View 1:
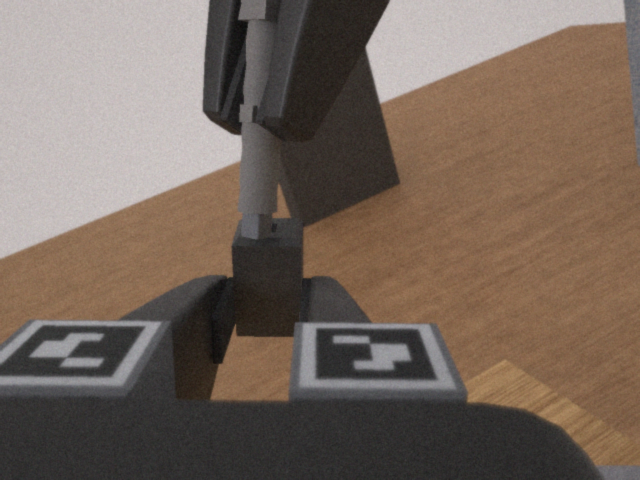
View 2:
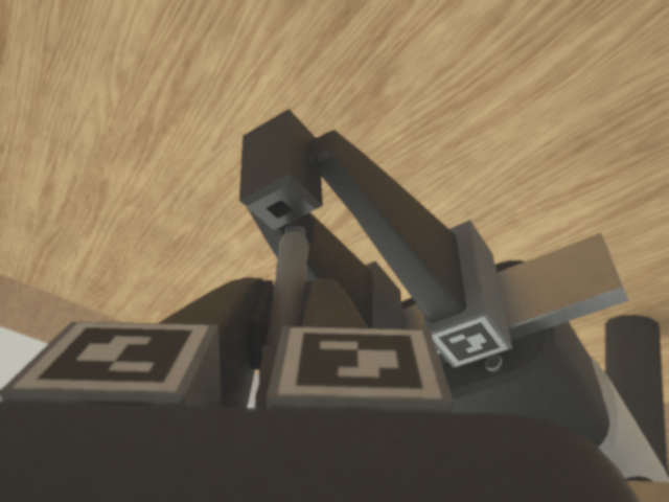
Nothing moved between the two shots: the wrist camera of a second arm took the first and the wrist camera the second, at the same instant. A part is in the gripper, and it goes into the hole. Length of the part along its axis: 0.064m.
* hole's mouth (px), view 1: (265, 227)
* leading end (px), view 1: (256, 236)
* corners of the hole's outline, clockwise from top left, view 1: (255, 223), (277, 223), (275, 232), (253, 232)
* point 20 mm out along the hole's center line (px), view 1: (262, 132)
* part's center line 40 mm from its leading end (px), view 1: (268, 18)
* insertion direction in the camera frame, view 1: [-0.01, 0.90, 0.43]
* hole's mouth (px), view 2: (279, 209)
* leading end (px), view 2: (295, 233)
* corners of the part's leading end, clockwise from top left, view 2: (285, 225), (304, 226), (305, 241), (286, 241)
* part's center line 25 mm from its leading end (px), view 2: (286, 309)
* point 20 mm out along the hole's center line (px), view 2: (279, 283)
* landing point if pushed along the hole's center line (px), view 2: (295, 228)
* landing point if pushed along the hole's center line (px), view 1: (256, 243)
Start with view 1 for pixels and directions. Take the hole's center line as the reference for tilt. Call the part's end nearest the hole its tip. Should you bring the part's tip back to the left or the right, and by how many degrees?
The right, 5°
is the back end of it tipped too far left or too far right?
right
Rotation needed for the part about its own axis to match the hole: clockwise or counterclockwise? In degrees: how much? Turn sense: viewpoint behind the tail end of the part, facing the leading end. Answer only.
counterclockwise, 34°
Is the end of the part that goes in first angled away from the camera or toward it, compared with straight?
toward
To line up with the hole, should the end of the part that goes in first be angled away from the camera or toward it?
away
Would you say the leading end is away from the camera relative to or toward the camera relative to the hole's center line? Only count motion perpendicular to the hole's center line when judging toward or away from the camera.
toward
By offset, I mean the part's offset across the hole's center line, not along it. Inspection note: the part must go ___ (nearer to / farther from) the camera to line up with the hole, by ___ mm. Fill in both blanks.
Farther from, 7.3 mm
